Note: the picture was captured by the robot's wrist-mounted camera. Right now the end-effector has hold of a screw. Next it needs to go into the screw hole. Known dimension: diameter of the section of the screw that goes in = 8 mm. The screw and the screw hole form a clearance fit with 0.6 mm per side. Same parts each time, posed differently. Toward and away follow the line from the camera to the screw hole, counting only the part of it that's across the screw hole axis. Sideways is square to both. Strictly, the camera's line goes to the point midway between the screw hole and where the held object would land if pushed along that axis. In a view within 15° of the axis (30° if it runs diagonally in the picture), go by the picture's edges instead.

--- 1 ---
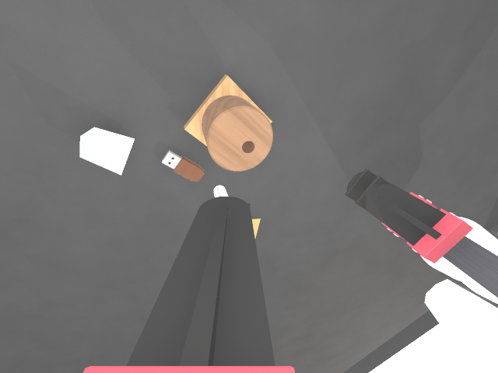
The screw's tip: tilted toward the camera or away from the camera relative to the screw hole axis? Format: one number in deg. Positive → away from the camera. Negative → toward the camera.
4.6
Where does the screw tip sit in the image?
(219, 190)
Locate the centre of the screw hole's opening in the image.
(248, 147)
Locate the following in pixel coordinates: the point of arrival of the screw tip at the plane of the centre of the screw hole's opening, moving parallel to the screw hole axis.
(214, 173)

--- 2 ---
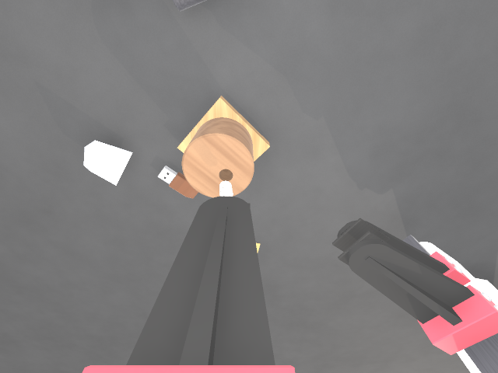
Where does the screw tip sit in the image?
(225, 185)
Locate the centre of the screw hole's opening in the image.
(225, 175)
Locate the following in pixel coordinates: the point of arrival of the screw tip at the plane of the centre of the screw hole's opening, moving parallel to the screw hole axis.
(226, 179)

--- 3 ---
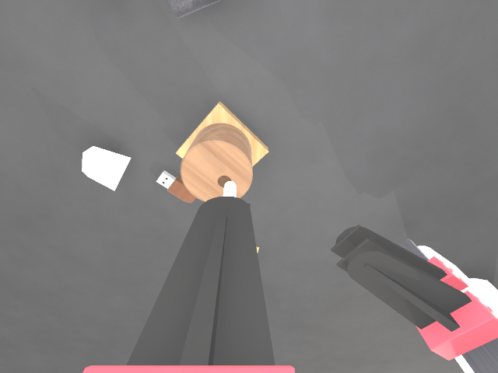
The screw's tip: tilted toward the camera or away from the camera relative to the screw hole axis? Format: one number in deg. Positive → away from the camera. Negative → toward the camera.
0.0
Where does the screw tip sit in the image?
(230, 186)
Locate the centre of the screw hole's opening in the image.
(224, 181)
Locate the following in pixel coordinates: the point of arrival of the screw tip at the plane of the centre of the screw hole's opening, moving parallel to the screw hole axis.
(230, 181)

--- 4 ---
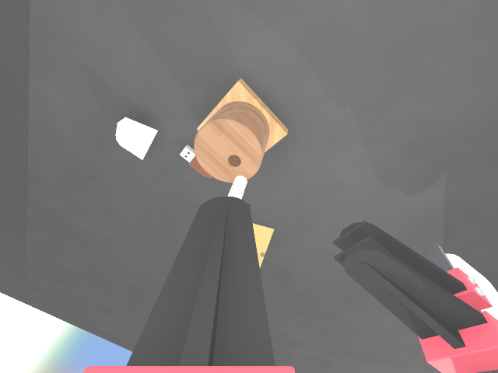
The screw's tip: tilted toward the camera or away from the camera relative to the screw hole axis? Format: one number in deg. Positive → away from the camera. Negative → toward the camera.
-1.9
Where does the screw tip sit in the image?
(241, 180)
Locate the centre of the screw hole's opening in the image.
(234, 161)
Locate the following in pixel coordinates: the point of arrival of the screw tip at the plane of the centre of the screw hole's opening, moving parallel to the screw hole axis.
(246, 168)

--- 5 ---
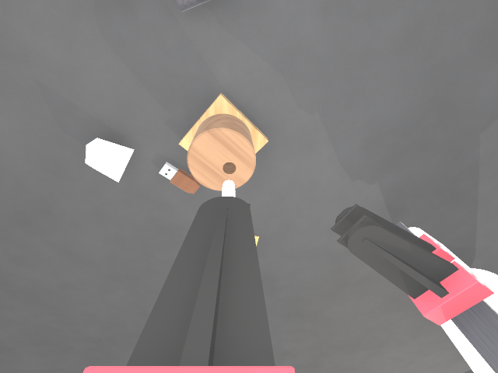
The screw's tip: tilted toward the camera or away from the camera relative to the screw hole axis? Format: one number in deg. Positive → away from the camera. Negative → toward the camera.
-1.6
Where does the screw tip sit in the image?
(228, 185)
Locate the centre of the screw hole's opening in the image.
(229, 168)
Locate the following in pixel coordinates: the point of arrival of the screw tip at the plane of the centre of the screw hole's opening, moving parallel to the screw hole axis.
(229, 172)
